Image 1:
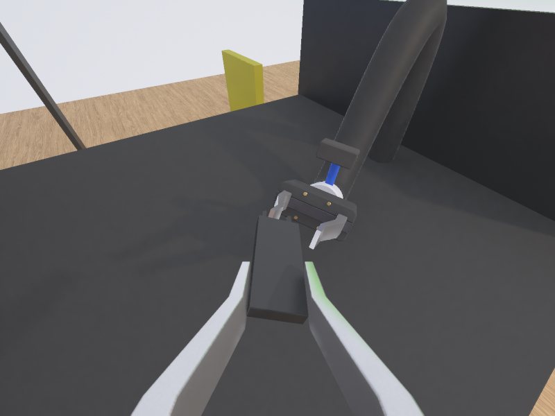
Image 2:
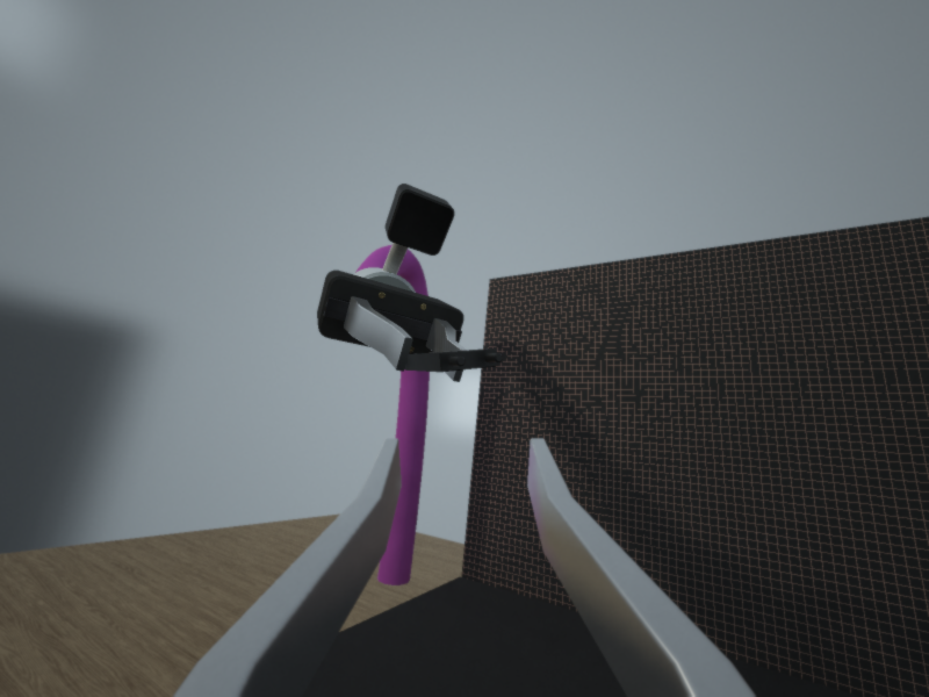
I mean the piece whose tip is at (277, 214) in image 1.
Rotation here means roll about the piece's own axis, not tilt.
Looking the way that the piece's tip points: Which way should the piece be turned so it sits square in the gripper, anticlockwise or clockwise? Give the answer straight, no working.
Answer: Anticlockwise

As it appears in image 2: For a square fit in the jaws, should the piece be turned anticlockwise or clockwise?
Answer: Clockwise

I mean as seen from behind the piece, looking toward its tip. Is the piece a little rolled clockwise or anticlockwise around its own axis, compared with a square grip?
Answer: Clockwise

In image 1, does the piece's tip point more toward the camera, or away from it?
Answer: Away

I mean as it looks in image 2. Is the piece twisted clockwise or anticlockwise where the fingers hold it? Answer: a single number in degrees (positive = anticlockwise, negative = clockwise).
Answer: +16
